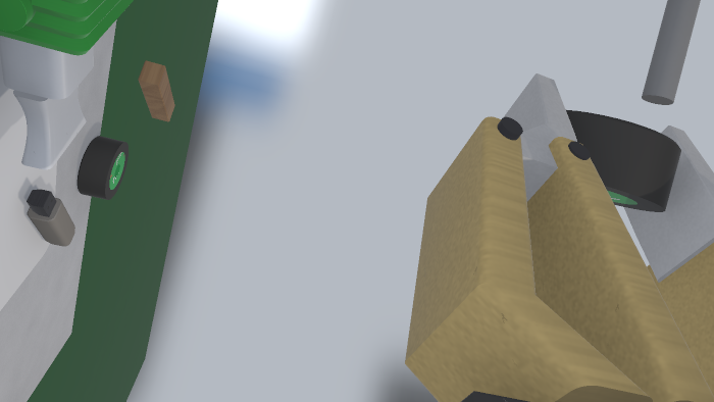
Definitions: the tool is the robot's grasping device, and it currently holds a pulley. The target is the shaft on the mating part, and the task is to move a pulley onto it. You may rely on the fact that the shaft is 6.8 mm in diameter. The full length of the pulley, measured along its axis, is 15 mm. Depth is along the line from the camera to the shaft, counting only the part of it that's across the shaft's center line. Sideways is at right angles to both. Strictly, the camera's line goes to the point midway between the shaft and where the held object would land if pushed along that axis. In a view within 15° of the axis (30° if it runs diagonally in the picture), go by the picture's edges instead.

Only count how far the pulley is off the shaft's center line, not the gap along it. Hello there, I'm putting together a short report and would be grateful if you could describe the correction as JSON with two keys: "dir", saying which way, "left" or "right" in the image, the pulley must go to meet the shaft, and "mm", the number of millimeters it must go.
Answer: {"dir": "right", "mm": 9}
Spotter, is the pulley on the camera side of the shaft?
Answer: No
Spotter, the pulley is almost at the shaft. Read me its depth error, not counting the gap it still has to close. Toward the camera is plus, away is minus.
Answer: -6 mm
